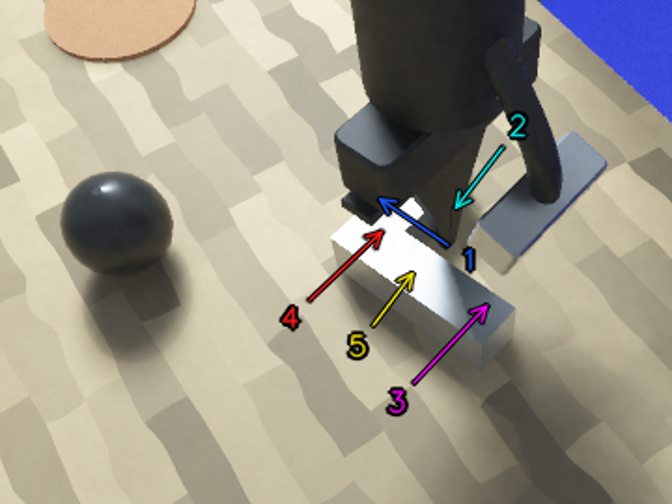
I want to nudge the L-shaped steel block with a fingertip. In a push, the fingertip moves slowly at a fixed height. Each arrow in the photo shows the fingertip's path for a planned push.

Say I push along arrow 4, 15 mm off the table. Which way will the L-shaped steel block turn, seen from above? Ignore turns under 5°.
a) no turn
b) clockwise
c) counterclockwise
b
